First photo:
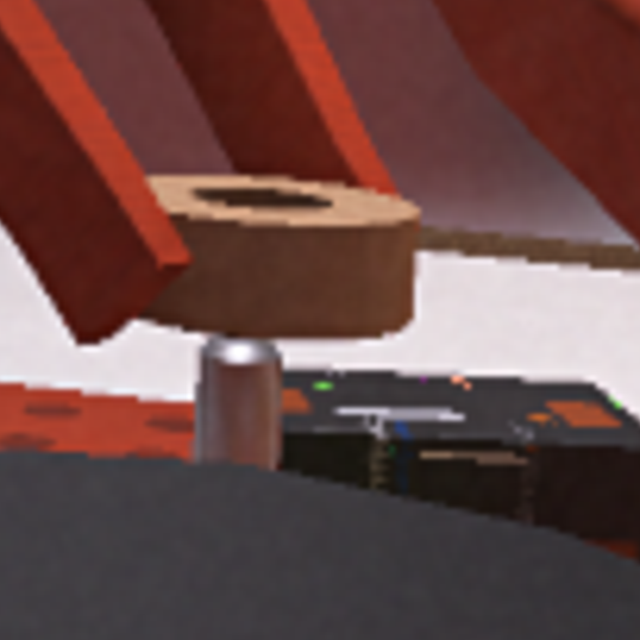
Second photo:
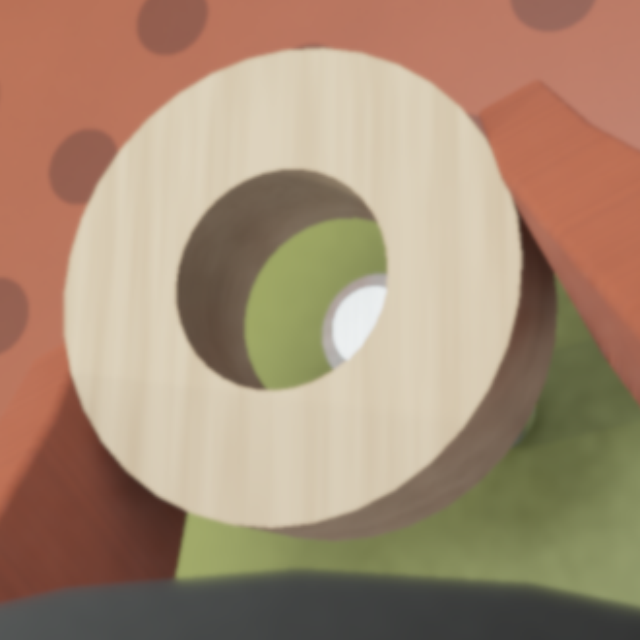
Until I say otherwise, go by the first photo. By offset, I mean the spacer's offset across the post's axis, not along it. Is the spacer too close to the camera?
No.

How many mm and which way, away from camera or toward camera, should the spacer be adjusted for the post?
0.8 mm toward the camera.

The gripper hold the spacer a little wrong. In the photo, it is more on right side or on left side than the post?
Right side
